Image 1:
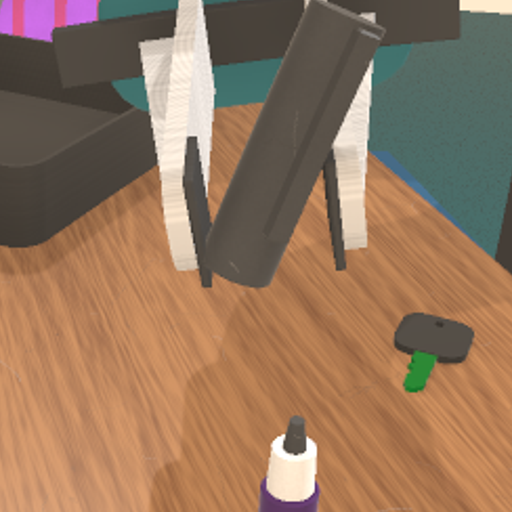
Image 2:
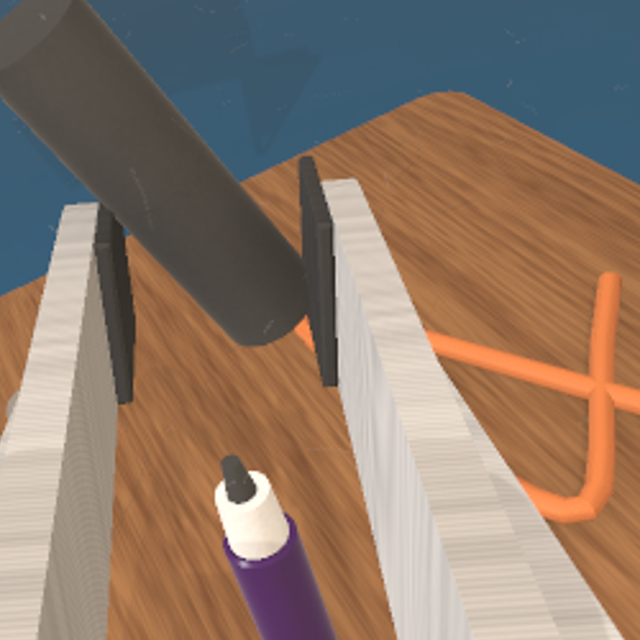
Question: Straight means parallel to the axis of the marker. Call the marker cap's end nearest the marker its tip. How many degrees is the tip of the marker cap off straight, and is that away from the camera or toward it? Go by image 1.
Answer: 8°, toward the camera
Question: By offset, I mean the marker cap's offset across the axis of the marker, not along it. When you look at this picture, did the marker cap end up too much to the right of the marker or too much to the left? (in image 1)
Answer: left
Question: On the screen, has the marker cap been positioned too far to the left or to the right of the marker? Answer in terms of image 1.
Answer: It has been positioned too far to the left.
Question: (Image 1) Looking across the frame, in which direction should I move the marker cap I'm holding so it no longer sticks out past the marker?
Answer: To the right.
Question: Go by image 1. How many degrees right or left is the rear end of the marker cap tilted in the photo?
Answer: 17° right.
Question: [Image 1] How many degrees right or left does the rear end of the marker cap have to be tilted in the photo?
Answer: 17° left.
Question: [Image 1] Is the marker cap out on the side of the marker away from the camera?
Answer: Yes
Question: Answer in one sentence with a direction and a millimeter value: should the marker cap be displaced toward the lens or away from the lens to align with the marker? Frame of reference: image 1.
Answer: It should be displaced 3.9 mm toward the lens.
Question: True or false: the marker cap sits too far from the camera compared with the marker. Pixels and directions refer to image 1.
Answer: True
